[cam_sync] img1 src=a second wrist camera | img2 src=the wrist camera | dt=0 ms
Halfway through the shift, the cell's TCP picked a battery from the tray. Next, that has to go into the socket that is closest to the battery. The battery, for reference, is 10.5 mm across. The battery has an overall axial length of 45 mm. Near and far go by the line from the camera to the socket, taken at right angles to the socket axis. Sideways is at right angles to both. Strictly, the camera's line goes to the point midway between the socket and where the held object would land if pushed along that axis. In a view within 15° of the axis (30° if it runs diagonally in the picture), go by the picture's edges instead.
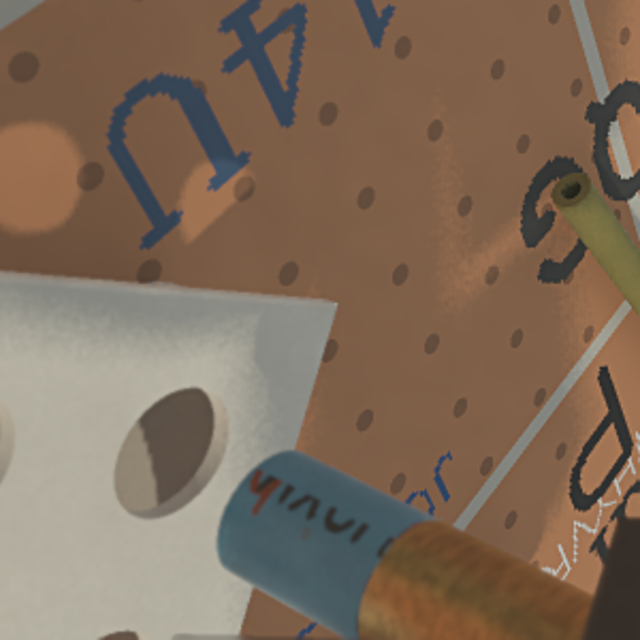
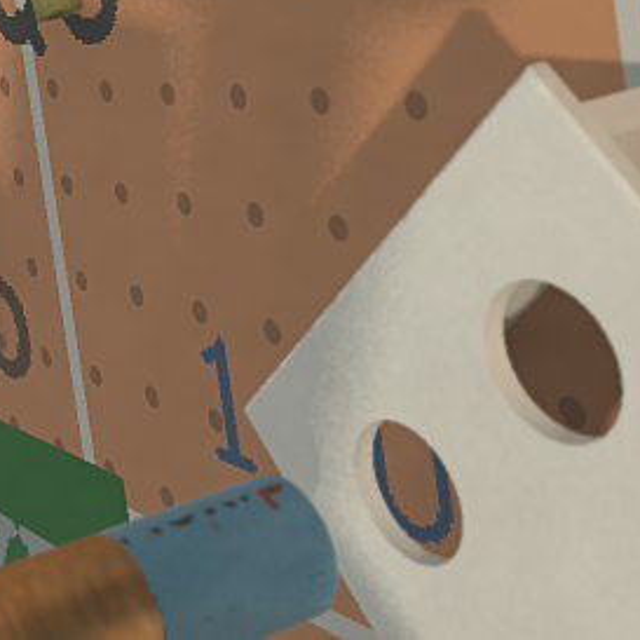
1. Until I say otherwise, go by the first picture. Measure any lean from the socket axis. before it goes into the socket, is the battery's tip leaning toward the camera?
yes
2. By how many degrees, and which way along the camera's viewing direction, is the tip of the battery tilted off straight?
1.6° toward the camera
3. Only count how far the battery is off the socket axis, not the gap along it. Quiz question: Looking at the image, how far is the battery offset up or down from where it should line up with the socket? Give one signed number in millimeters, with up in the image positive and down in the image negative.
-0.9 mm
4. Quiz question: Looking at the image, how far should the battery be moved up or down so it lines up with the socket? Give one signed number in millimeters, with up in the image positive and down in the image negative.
+0.9 mm
